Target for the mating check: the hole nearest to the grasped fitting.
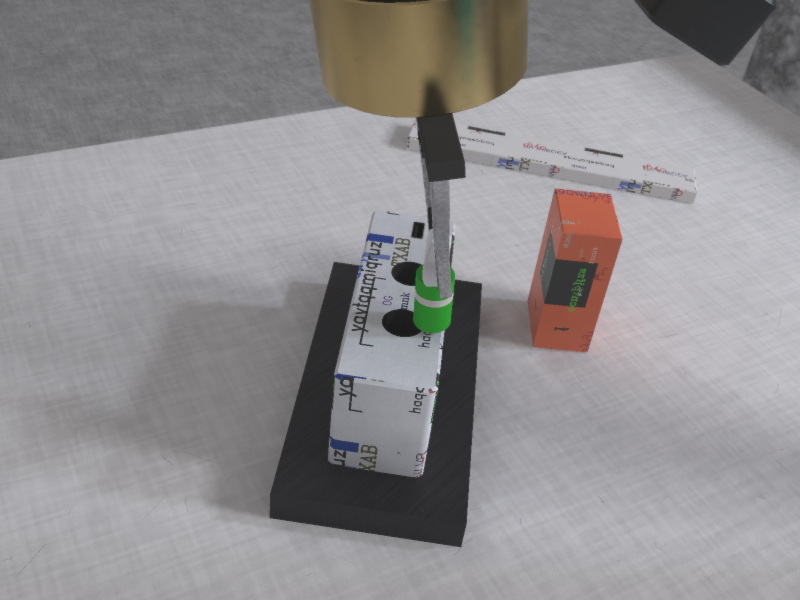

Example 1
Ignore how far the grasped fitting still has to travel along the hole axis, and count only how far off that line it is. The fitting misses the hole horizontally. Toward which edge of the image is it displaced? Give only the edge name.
right
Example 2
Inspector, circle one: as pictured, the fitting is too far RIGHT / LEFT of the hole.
Right
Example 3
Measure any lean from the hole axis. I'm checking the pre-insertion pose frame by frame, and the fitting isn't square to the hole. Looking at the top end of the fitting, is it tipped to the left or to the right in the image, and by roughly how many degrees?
To the left, about 3°
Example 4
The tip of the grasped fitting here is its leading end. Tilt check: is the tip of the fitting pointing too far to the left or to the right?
right
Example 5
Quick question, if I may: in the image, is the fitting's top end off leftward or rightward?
It is off 3° leftward.
